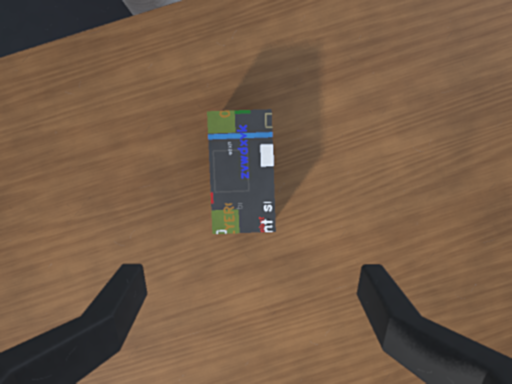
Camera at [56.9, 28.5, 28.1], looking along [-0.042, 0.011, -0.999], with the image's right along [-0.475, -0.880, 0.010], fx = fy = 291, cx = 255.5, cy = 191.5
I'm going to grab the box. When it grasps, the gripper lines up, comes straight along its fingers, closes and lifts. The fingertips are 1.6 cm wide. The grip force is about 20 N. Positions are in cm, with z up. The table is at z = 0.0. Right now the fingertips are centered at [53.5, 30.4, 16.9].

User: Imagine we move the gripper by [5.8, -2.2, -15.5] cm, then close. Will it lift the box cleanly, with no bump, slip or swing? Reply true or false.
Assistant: true

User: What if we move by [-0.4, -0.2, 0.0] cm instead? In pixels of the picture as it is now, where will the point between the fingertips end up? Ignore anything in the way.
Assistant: [262, 287]

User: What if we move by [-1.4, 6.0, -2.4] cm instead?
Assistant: [155, 347]

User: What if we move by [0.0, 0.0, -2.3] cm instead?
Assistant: [252, 263]

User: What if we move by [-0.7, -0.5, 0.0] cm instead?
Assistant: [272, 289]

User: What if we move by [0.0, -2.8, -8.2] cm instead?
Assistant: [290, 218]

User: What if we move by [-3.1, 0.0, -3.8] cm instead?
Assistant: [280, 306]
